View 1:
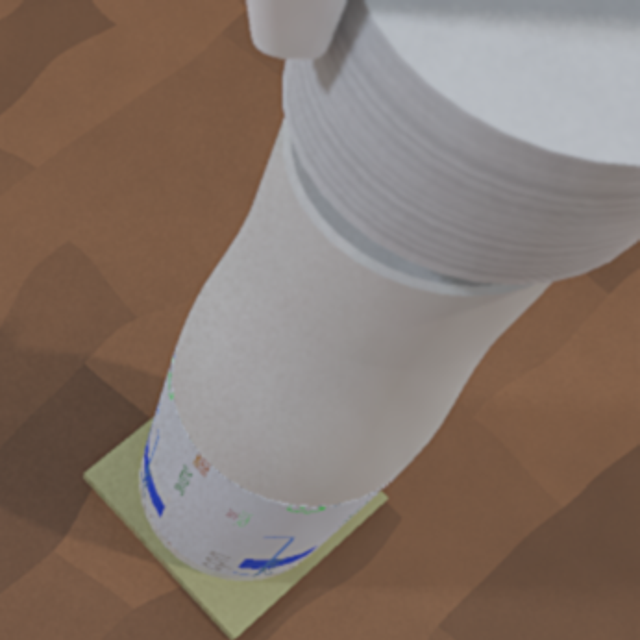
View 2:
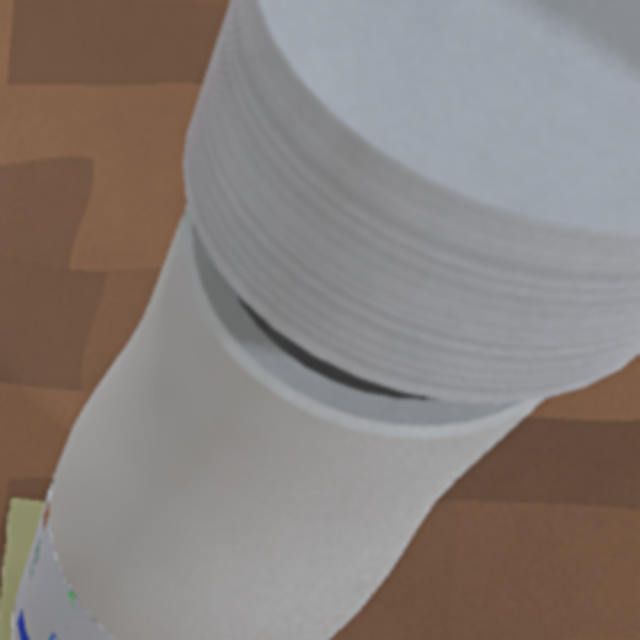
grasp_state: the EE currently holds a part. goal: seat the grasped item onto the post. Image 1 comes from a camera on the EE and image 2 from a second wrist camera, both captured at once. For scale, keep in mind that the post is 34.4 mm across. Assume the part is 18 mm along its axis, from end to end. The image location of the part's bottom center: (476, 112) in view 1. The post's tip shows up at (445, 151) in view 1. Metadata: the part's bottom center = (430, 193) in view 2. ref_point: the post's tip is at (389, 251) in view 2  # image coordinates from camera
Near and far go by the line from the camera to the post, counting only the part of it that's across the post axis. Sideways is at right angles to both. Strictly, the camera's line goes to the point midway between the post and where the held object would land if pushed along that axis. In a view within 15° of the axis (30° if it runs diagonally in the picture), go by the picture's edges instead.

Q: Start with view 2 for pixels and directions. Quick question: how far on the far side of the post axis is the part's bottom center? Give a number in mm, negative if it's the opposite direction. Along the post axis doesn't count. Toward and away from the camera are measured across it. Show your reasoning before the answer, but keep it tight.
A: View 2: bottom at (430, 193), post at (389, 251)
View 1: bottom at (476, 112), post at (445, 151)
Let g be the gap along the axis, d the offset away from view 2's camera, and s the offset to the right in view 2
s ≈ 0.1 mm
In view 2 it looks 5.1 mm out along the axis: 0.67 g + 0.74 d = 5.1
In view 1 it looks 4.4 mm out along the axis: 0.71 g - 0.49 d - 0.51 s = 4.4
Solving: g = 6.8 mm, d = 0.7 mm
=> 0.7
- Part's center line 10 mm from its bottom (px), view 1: (531, 36)
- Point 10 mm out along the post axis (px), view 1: (489, 82)
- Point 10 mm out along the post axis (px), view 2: (443, 169)
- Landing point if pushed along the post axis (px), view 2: (394, 246)
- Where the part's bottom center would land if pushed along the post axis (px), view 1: (447, 157)
